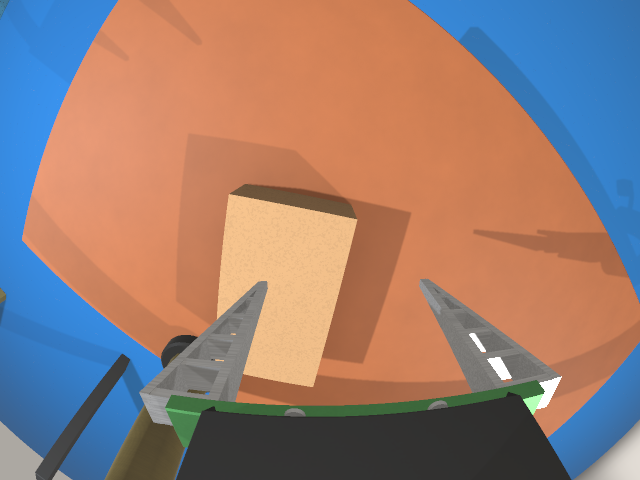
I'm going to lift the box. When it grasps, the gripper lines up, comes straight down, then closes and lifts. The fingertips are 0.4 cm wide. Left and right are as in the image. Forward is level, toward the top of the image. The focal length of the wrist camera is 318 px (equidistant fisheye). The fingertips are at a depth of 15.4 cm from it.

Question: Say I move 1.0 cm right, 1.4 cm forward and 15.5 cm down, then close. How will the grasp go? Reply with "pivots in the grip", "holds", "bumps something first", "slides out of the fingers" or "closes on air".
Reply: bumps something first
